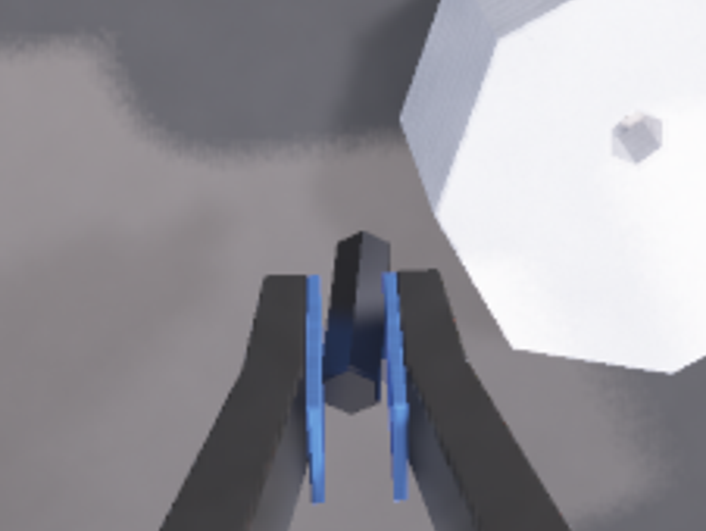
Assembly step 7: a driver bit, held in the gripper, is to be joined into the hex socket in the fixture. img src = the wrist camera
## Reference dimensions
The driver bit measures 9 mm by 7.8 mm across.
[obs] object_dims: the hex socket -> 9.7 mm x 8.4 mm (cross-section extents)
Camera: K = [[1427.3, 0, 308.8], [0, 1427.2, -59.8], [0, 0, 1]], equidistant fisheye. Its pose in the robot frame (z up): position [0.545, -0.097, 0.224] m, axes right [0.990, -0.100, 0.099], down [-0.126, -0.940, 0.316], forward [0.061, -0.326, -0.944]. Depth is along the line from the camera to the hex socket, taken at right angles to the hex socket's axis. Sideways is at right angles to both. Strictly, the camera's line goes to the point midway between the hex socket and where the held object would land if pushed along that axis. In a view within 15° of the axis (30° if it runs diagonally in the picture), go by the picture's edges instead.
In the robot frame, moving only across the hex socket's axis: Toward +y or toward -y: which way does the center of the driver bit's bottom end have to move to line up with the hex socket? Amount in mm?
+y, 7.5 mm
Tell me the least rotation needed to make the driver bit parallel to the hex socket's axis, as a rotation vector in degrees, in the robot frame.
[-4, 11, 0]
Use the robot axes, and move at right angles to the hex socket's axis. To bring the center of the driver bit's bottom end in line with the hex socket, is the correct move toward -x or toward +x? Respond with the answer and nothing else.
+x
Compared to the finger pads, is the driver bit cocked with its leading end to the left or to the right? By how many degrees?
Right, 5 degrees
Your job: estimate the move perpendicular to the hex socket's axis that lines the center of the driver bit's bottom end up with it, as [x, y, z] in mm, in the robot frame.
[44.9, 7.5, 0.0]
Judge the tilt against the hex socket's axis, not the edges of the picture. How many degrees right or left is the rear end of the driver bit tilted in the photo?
12° left.
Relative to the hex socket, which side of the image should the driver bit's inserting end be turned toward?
Left
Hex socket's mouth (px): (638, 140)
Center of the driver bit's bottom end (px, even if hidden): (363, 252)
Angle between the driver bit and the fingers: 7 degrees
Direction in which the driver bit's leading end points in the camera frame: [0.09, -0.41, 0.91]
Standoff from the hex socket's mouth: 8.1 mm
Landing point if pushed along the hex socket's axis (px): (356, 225)
